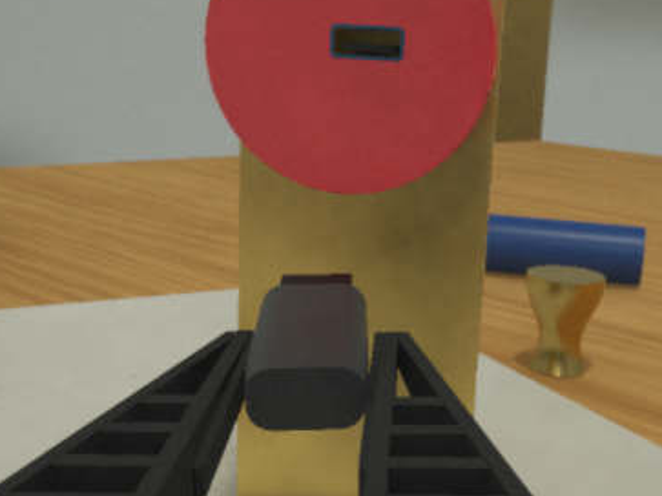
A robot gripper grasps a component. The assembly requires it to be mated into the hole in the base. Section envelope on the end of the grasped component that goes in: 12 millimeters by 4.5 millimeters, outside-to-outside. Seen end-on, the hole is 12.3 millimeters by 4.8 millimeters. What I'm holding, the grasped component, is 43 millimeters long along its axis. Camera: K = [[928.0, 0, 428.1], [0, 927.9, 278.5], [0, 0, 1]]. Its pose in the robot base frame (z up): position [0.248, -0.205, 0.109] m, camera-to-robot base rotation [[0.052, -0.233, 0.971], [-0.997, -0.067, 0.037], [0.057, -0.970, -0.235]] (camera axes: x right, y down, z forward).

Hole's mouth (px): x=367, y=42
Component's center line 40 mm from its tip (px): x=306, y=388
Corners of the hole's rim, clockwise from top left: x=334, y=27, x=401, y=31, x=399, y=57, x=333, y=53
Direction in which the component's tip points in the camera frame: [-0.08, -0.33, 0.94]
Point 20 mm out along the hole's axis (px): x=349, y=40

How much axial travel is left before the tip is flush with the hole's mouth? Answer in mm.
Unclear from nearly end-on: probably 7 to 26 mm. A look from the side would settle it.
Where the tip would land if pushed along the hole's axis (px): x=337, y=261

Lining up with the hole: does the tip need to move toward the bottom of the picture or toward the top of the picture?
Up

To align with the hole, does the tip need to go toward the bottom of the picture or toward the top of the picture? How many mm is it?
Up, 41.2 mm

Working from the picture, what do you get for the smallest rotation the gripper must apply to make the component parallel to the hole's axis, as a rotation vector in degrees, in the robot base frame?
[0, 6, -9]

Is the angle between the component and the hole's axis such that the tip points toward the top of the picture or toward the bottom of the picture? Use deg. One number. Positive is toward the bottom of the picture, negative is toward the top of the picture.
-6

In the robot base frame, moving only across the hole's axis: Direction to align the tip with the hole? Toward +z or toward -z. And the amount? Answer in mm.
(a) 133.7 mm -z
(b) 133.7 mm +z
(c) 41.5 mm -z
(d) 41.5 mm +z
d

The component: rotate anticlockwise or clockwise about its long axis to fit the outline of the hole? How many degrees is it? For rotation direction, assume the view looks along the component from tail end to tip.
Clockwise, 3°

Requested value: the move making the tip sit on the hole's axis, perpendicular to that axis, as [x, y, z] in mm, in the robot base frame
[-0.1, -4.2, 41.5]

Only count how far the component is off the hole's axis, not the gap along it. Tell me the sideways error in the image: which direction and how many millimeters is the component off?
Left, 6.5 mm

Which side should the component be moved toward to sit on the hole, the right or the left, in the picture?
right

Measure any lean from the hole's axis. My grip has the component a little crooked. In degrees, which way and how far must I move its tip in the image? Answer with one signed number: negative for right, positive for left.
-9°

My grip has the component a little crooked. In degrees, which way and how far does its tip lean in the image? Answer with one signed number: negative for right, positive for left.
9°
